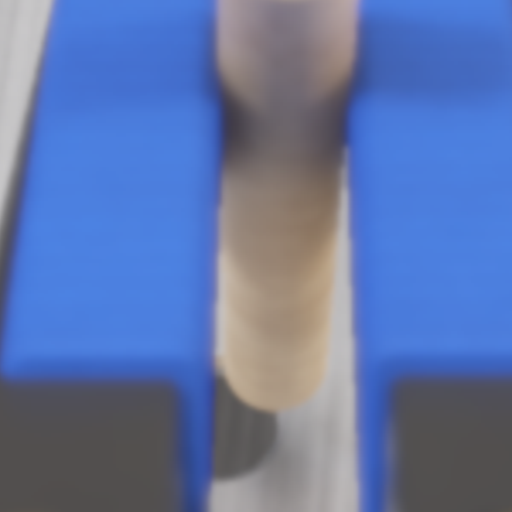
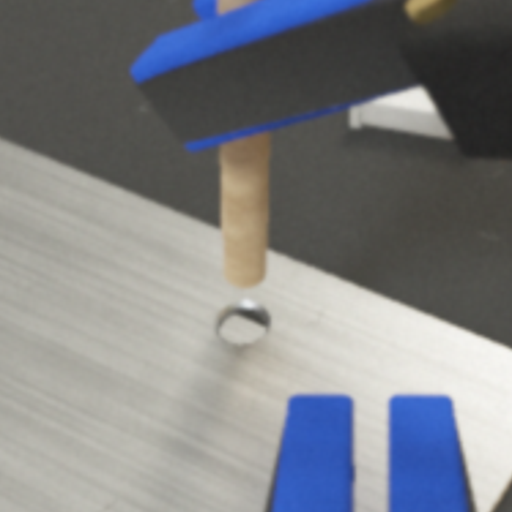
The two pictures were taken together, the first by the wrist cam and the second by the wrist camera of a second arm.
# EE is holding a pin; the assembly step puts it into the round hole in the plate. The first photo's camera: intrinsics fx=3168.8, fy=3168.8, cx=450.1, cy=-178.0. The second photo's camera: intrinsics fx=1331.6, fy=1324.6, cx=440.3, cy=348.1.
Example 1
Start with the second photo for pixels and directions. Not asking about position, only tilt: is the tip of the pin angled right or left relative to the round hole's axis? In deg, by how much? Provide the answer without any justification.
Left, 6°

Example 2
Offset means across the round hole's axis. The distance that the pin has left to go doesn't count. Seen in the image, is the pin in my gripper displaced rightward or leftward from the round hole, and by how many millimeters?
Rightward, 1.5 mm

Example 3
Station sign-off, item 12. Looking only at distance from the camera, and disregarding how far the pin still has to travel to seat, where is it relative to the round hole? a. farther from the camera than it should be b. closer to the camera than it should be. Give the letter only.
a

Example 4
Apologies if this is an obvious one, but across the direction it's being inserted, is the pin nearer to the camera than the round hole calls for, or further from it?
further

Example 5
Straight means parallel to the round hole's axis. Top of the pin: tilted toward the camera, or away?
Toward

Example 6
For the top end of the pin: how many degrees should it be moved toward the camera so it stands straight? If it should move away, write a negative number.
-3°
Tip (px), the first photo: (276, 360)
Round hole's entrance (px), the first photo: (220, 417)
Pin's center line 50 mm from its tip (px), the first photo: (285, 59)
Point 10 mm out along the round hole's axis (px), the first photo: (217, 355)
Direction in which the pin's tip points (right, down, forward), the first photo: [-0.06, 0.45, 0.89]
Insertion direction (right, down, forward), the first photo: [-0.04, 0.54, 0.84]
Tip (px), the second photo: (244, 272)
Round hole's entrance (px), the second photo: (242, 322)
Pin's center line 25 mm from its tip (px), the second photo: (245, 152)
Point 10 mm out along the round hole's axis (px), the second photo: (235, 278)
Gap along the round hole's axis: 7.6 mm
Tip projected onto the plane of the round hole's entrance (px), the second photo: (249, 305)
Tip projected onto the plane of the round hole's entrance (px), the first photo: (276, 407)

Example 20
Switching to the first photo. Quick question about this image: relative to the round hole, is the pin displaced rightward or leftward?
It's displaced rightward.

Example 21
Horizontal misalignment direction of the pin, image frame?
right
